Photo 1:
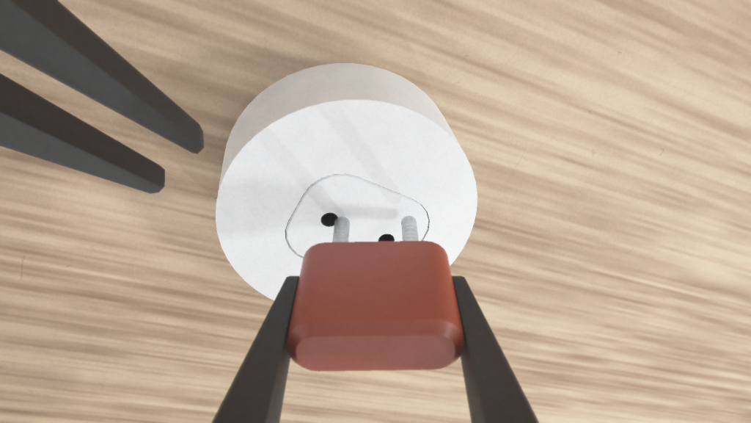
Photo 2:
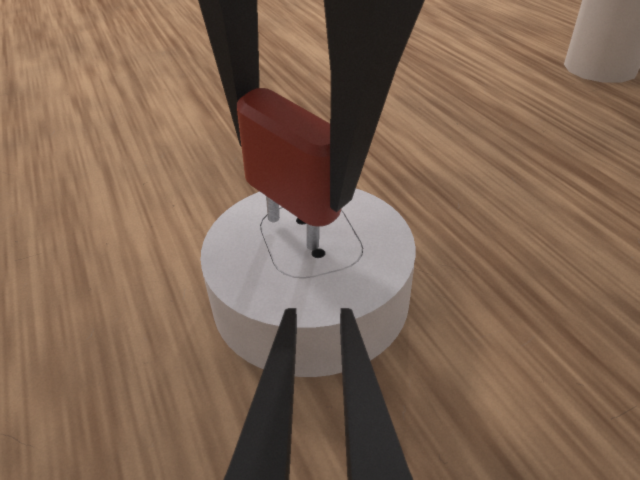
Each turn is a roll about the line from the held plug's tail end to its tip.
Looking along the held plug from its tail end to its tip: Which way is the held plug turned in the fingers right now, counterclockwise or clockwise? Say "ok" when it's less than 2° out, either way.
ok
